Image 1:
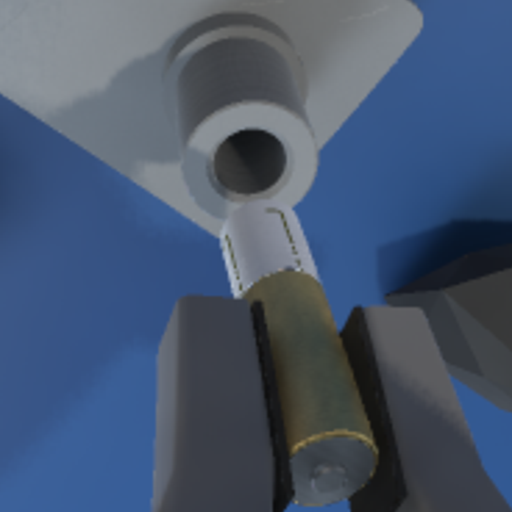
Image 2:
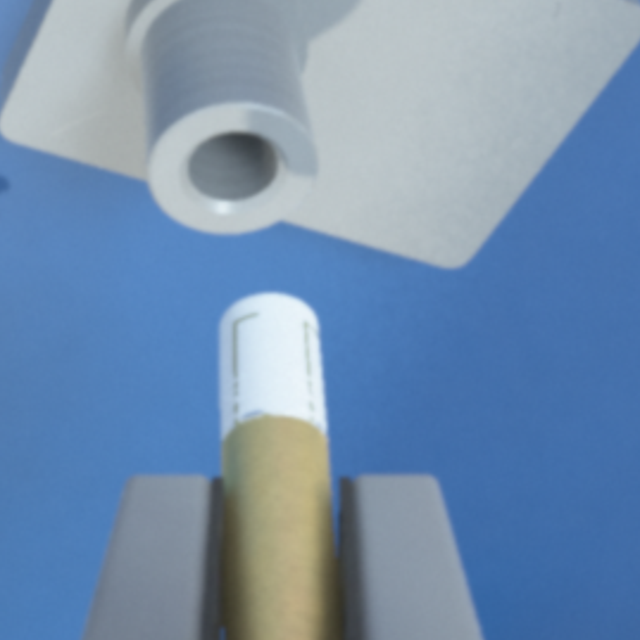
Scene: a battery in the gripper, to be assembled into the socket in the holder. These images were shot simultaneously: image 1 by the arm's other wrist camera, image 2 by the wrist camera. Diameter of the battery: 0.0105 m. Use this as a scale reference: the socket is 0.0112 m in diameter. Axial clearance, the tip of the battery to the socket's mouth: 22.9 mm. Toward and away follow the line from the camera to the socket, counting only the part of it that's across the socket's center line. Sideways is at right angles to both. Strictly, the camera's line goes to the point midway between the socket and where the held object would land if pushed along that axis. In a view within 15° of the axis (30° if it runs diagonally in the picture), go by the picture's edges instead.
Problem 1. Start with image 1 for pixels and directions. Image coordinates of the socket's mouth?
(250, 165)
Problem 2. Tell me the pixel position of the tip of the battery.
(259, 232)
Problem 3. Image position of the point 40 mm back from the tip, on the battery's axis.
(320, 445)
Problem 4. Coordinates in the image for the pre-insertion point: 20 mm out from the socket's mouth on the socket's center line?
(264, 237)
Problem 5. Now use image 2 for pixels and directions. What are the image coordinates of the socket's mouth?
(234, 173)
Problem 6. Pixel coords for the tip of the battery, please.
(268, 325)
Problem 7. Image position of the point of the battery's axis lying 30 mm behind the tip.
(279, 570)
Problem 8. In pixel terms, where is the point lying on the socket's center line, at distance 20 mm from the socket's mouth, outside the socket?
(250, 291)
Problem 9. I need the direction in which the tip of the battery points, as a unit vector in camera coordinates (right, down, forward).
[-0.04, -0.62, 0.78]
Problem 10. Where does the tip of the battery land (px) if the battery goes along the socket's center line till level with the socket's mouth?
(247, 186)
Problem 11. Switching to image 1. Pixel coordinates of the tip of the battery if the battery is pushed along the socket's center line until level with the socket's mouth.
(243, 149)
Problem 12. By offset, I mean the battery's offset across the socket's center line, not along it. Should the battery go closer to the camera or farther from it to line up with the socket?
Farther
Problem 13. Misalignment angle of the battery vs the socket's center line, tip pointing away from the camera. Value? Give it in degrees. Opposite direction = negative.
-2
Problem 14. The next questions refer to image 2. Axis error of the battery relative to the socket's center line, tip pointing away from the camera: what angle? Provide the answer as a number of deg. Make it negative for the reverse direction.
1
